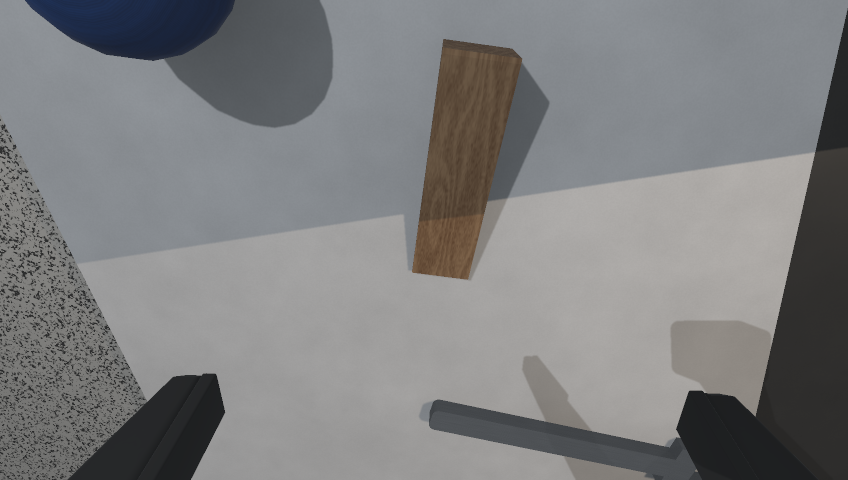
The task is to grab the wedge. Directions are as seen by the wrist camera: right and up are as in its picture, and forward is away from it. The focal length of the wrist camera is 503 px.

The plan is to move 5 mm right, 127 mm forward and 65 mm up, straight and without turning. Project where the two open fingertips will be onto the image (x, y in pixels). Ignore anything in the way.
[354, 149] and [540, 153]

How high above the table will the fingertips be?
13 mm

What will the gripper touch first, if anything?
Nothing

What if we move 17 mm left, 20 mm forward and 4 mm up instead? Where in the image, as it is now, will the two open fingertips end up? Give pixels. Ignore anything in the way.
[179, 344] and [549, 357]

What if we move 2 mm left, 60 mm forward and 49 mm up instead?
[297, 164] and [567, 171]

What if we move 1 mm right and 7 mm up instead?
[228, 354] and [687, 369]
